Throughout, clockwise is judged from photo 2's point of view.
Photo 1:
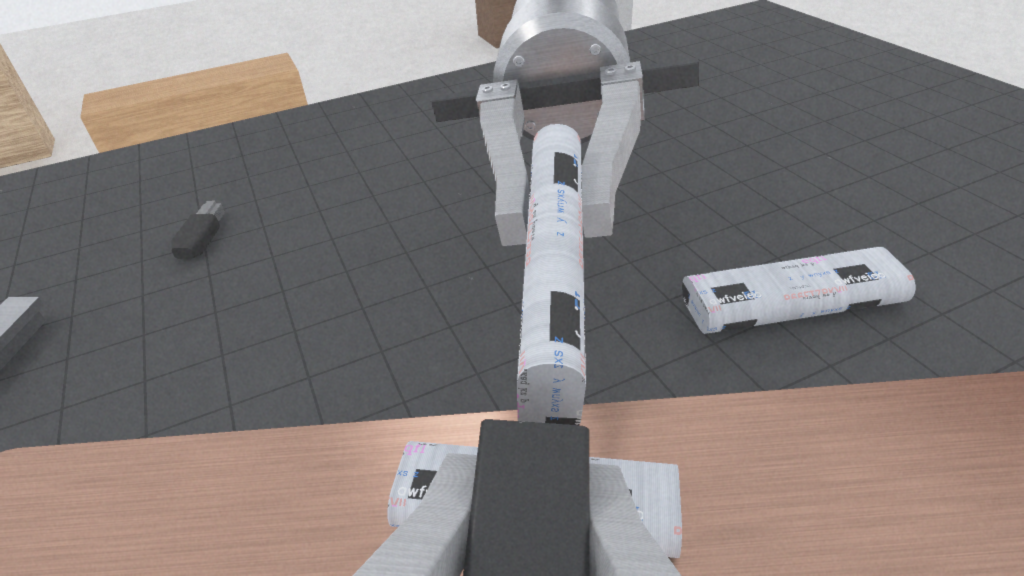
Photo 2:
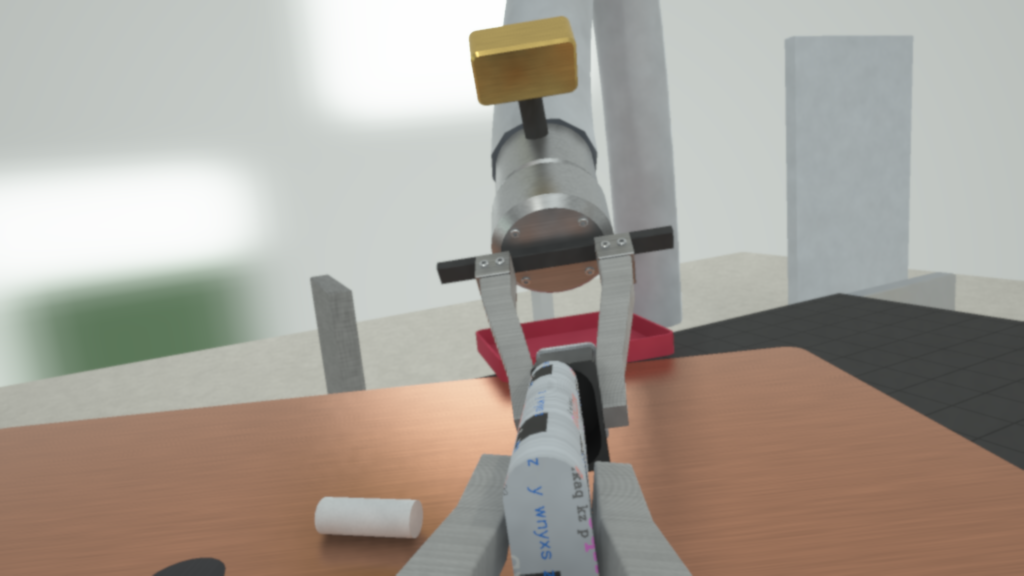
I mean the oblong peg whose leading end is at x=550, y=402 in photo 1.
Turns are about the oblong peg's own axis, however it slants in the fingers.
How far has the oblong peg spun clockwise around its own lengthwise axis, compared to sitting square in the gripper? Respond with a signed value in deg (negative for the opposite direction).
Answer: -11
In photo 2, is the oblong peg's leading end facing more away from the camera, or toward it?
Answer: Away
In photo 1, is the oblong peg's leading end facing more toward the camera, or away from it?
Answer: Toward
